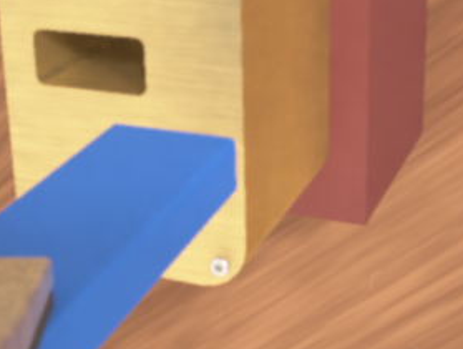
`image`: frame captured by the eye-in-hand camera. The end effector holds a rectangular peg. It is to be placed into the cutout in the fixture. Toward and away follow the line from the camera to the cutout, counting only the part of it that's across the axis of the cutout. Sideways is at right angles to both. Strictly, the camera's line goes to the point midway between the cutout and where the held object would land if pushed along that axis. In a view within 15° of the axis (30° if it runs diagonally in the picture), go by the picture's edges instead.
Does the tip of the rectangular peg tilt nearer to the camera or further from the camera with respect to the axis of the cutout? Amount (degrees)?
0°

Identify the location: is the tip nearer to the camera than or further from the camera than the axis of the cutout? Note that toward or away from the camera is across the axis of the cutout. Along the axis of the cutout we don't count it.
nearer

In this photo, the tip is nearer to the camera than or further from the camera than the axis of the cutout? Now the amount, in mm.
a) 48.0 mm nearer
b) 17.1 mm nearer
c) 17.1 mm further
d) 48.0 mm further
b

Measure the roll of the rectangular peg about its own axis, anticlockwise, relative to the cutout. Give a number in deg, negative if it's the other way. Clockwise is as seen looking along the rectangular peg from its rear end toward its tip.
0

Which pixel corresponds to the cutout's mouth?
[88, 62]

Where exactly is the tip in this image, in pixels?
[175, 155]

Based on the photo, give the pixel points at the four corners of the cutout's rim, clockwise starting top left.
[31, 27], [144, 38], [147, 97], [36, 84]

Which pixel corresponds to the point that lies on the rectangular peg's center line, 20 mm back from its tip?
[126, 201]

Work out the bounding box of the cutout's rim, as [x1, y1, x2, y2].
[31, 27, 147, 97]

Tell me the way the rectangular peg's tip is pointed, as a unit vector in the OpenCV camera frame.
[0.40, -0.31, 0.86]

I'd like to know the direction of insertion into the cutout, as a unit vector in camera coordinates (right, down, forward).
[0.42, -0.30, 0.86]

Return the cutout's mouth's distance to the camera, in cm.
21.4 cm

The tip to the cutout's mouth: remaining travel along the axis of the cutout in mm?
19.5 mm

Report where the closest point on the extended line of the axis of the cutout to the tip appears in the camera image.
[37, 91]

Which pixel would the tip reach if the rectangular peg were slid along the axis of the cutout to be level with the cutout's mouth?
[217, 118]

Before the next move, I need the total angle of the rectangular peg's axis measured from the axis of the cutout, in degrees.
1
